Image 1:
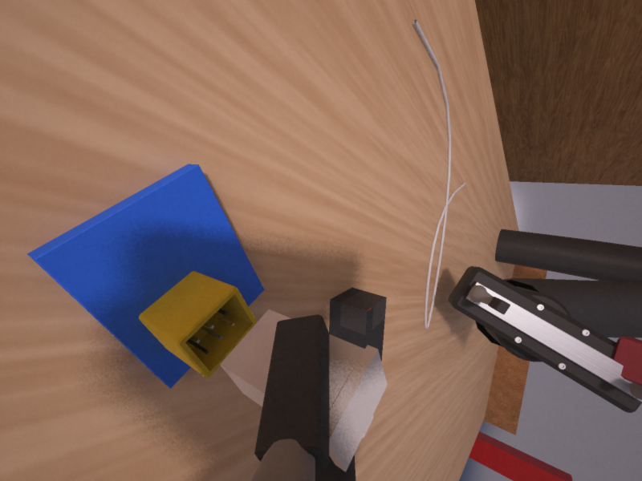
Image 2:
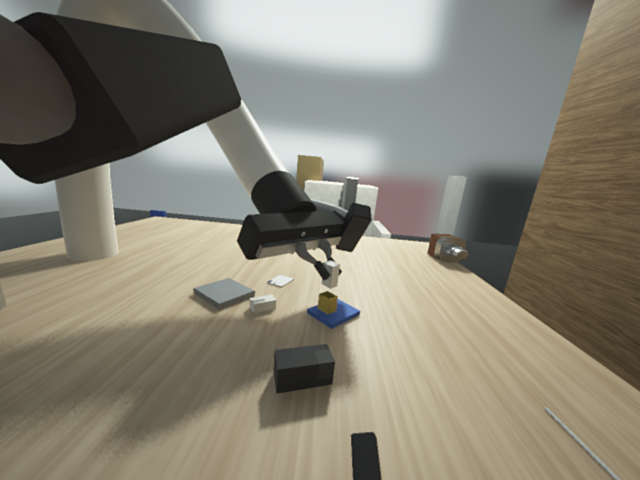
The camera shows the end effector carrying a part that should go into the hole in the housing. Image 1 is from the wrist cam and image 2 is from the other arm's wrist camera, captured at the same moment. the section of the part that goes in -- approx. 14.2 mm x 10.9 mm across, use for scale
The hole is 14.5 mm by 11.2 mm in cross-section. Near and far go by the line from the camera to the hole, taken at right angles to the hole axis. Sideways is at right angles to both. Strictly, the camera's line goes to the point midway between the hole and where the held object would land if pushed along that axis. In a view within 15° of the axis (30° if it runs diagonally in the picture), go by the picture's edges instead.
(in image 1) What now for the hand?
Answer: It's lined up and straight, so guide it straight in.
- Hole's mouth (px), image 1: (222, 332)
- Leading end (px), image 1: (255, 350)
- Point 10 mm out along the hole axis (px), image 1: (250, 347)
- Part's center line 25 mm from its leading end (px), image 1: (357, 406)
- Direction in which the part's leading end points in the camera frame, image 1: [-0.80, -0.15, 0.59]
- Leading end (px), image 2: (329, 285)
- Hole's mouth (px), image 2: (328, 294)
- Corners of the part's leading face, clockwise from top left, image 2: (321, 284), (328, 282), (337, 286), (330, 289)
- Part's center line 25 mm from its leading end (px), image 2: (331, 264)
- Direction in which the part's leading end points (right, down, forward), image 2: [-0.09, 0.96, 0.28]
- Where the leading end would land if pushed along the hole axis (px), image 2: (328, 294)
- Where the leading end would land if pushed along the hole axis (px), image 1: (222, 332)
